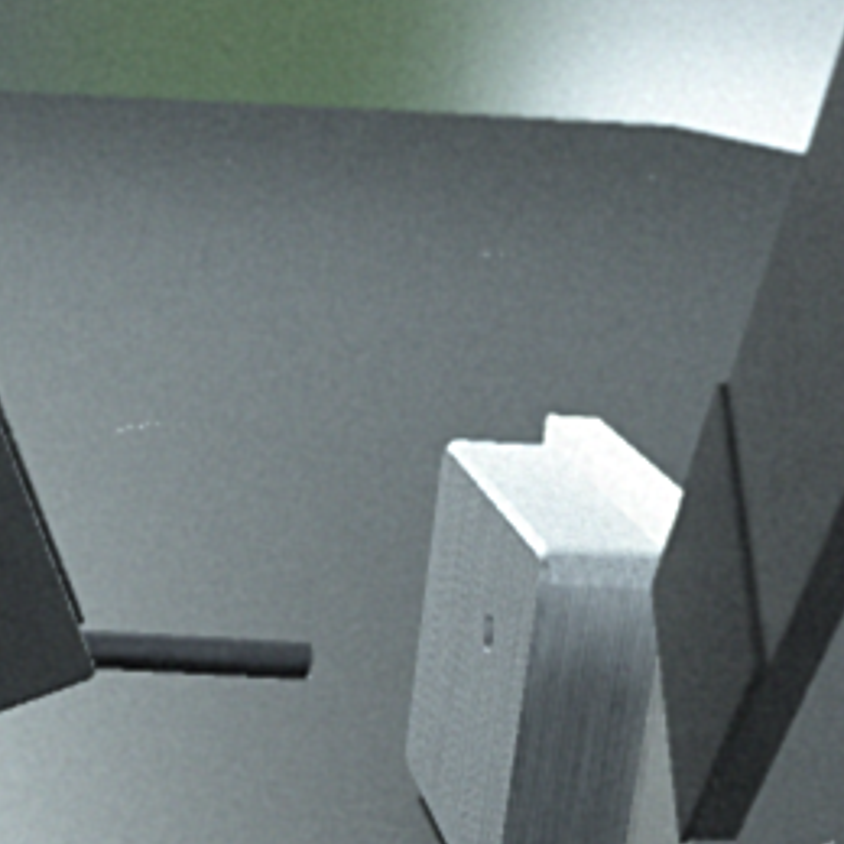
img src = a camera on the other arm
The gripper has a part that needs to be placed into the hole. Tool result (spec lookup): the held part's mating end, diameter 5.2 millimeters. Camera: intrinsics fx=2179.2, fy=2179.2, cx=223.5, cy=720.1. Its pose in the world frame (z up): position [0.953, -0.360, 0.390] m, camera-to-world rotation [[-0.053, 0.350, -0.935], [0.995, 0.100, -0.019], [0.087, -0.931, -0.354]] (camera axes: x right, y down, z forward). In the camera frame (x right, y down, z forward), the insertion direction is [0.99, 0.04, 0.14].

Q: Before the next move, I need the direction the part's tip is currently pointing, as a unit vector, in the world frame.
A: [-0.14, 0.99, 0.00]
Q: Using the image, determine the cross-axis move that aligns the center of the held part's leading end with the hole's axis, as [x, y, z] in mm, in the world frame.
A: [-0.1, 0.0, 5.1]
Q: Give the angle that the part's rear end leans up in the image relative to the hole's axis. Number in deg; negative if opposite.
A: 1
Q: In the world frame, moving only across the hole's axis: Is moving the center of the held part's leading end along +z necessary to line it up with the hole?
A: Yes
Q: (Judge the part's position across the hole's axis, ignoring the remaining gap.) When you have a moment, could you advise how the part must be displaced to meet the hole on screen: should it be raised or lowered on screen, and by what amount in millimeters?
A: Raised, 4.8 mm
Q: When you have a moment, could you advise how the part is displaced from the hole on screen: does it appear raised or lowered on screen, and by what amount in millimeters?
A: Lowered, 4.8 mm
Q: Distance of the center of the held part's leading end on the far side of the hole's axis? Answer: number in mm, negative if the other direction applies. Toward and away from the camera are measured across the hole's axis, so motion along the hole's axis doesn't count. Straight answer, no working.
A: 1.6
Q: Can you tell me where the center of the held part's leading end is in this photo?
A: (310, 661)
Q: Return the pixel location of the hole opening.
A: (488, 632)
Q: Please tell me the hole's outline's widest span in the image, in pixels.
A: 41 px
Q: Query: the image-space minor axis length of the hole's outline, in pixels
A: 11 px
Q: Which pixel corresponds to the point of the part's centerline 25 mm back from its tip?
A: (119, 651)
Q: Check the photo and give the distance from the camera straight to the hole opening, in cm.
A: 28.9 cm
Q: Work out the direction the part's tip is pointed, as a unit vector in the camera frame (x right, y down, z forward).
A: [0.99, 0.05, 0.11]
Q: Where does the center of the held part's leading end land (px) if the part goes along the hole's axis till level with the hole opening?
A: (483, 668)
